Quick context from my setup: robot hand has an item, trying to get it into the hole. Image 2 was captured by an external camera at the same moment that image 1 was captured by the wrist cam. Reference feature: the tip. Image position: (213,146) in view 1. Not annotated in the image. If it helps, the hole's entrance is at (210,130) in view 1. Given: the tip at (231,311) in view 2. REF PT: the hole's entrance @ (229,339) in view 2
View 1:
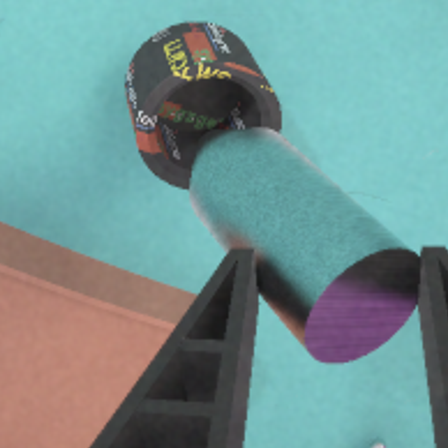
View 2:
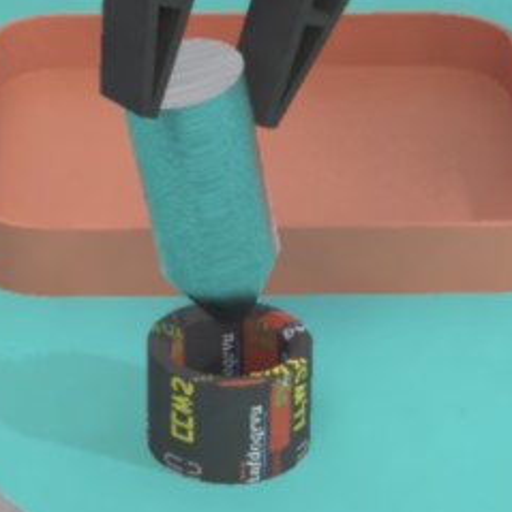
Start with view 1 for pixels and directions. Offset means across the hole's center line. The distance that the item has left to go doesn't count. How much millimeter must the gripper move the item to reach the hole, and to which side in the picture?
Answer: 0.9 mm to the right
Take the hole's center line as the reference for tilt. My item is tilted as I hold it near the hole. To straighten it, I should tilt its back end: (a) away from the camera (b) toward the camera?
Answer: b
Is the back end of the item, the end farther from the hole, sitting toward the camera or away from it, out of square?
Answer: Away from it
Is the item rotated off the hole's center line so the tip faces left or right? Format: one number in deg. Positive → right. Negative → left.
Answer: -13
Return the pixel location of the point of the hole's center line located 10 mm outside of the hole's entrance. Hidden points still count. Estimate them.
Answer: (219,151)
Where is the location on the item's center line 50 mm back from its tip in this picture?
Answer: (330,270)
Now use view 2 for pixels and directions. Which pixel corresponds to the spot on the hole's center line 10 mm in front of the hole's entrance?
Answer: (230,299)
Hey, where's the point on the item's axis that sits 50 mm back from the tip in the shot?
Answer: (190,121)
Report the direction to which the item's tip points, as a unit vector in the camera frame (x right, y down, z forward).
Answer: [0.18, 0.83, 0.52]
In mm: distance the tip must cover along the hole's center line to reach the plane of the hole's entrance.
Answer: 6.7 mm
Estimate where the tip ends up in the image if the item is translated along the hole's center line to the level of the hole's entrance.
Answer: (231,337)
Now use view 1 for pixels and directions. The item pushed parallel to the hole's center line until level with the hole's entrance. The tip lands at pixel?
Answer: (207,132)
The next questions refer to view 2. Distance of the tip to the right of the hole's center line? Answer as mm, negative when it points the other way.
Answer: 0.3
